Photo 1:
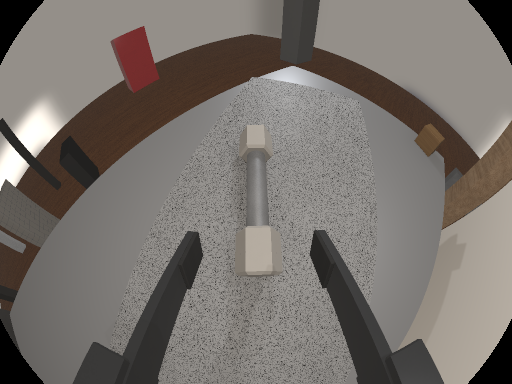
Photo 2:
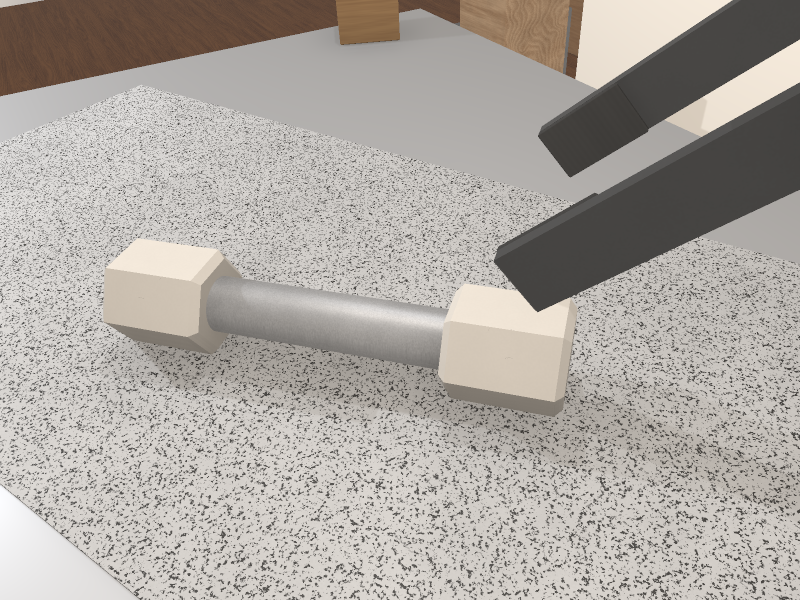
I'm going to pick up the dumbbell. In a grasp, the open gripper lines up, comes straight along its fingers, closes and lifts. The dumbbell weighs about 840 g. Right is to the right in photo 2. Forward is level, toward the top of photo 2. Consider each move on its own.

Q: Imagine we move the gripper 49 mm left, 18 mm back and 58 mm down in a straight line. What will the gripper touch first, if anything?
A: The dumbbell

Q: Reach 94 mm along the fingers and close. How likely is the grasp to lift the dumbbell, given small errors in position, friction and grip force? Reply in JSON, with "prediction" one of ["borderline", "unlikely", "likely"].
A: {"prediction": "likely"}

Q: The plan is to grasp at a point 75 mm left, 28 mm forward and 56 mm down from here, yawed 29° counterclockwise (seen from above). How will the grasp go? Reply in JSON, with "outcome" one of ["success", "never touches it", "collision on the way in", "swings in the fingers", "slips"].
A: {"outcome": "slips"}

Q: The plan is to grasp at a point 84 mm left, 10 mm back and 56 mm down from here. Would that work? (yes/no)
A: no

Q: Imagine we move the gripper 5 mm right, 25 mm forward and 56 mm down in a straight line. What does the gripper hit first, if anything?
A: The dumbbell

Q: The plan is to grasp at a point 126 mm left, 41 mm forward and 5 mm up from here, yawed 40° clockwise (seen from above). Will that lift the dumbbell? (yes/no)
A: no

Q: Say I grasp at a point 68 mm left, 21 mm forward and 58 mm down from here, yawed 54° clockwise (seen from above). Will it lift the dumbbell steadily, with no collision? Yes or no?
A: No

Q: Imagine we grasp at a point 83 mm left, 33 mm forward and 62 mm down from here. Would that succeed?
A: Yes.

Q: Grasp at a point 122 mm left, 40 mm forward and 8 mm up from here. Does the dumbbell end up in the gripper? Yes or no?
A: No
